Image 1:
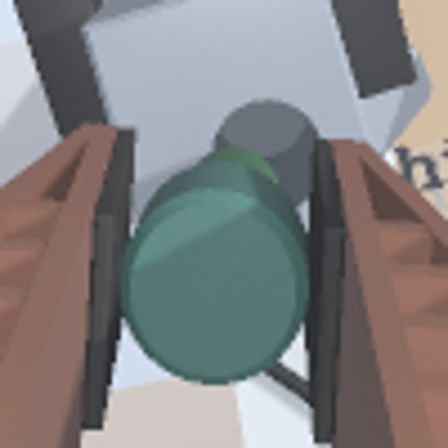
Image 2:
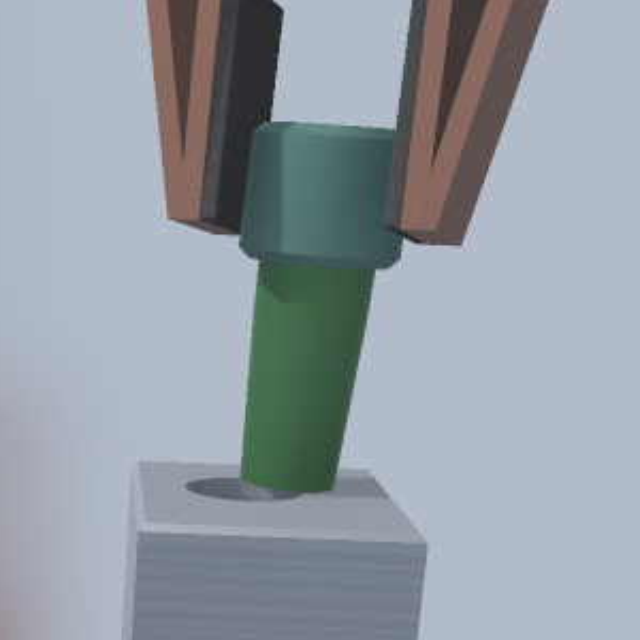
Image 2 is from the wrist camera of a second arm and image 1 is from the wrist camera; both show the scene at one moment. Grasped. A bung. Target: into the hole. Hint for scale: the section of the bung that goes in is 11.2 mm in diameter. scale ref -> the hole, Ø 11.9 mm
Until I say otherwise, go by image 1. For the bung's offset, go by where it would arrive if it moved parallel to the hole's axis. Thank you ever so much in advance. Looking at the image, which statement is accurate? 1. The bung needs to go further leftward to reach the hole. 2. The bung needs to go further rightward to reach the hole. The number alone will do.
2

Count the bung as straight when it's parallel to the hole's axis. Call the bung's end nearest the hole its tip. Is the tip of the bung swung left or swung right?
It's swung right.

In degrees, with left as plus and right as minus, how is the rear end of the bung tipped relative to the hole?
+2.7°

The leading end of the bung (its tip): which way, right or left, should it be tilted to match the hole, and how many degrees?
Left, 2.7°

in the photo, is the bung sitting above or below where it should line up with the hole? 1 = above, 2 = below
2
